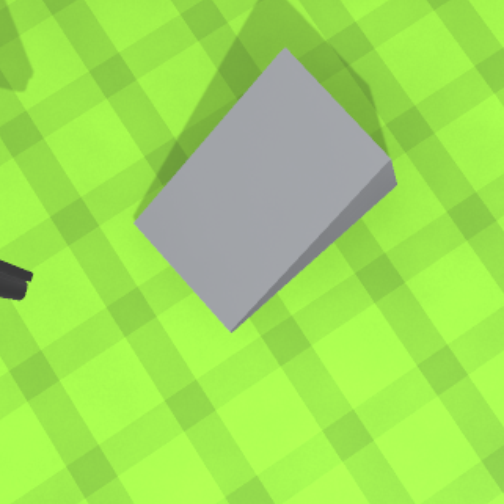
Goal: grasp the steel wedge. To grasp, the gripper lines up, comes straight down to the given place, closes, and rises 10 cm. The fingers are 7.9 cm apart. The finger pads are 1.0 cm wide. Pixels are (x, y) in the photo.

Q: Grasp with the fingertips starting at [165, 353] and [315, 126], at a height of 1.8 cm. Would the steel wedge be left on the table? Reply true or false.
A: true
